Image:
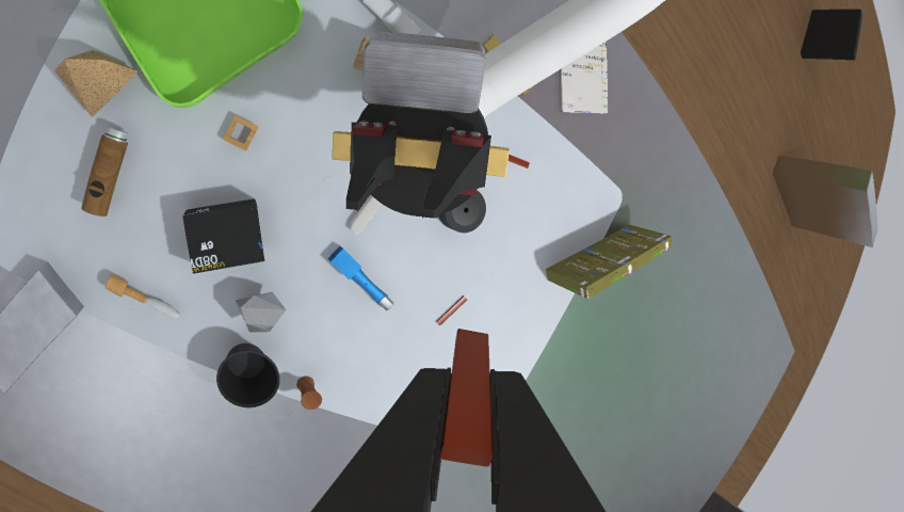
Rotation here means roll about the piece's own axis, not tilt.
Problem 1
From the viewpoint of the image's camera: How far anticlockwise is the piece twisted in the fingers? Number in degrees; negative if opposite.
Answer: -9
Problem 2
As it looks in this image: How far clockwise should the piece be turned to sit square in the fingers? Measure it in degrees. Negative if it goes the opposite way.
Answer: -9
